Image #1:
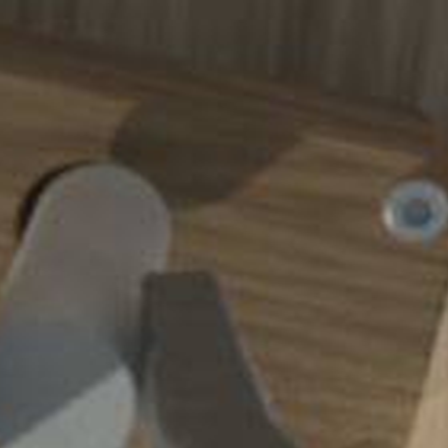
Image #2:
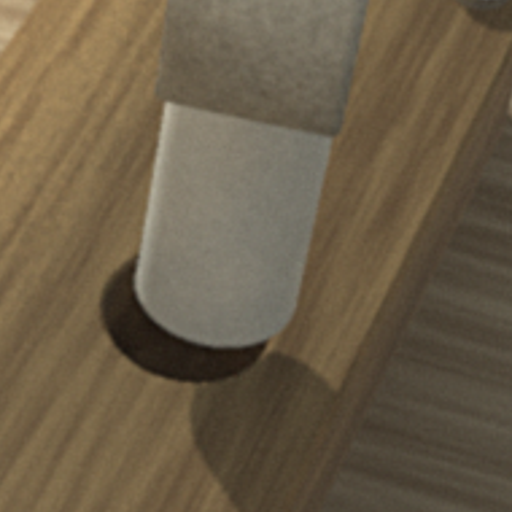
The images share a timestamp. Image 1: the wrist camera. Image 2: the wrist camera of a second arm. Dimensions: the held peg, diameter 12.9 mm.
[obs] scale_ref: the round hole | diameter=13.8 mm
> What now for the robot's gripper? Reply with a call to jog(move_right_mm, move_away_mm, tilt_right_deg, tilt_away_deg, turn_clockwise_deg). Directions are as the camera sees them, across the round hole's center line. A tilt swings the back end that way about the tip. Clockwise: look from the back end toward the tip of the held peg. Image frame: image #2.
jog(-1.8, 1.4, -1, -6, 0)
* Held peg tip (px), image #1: [102, 229]
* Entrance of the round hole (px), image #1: [88, 229]
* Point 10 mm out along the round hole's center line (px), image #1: [87, 267]
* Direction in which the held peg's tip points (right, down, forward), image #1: [0.12, -0.20, 0.97]
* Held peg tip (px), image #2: [216, 289]
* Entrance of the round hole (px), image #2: [188, 313]
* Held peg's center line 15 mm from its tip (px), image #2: [243, 147]
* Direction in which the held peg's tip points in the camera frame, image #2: [-0.13, 0.78, 0.62]
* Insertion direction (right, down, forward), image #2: [-0.10, 0.71, 0.69]
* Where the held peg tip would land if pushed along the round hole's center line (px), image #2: [208, 330]
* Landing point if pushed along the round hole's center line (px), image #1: [102, 211]
